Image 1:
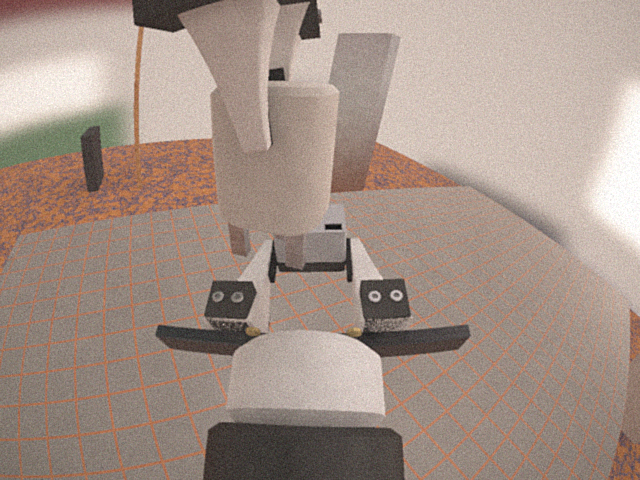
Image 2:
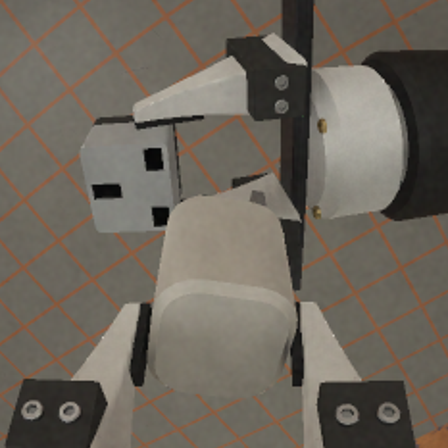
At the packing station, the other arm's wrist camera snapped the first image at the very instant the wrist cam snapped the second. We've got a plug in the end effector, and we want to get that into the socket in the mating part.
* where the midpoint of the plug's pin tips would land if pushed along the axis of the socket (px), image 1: (277, 253)
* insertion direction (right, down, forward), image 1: [0.03, 0.85, 0.53]
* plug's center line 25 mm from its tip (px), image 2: (220, 265)
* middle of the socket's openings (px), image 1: (310, 217)
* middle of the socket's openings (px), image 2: (129, 190)
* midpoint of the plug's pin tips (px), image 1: (276, 245)
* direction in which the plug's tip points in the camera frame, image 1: [-0.07, 0.83, 0.56]
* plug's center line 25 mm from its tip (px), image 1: (275, 187)
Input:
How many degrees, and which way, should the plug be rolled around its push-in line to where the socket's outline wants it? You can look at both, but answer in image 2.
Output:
12.5° counterclockwise.
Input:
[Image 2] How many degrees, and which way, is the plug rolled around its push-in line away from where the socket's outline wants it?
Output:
12.5° clockwise.
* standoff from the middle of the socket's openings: 3.9 mm
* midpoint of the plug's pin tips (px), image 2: (221, 223)
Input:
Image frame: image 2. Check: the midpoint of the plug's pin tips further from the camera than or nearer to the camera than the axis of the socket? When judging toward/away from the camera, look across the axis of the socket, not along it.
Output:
further
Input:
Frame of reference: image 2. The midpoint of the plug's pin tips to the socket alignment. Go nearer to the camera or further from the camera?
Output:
nearer
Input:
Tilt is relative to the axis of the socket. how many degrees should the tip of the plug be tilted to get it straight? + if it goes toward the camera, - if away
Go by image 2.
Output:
+6.1°
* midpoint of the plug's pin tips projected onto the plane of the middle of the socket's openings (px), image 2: (221, 216)
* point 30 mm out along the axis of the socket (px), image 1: (307, 158)
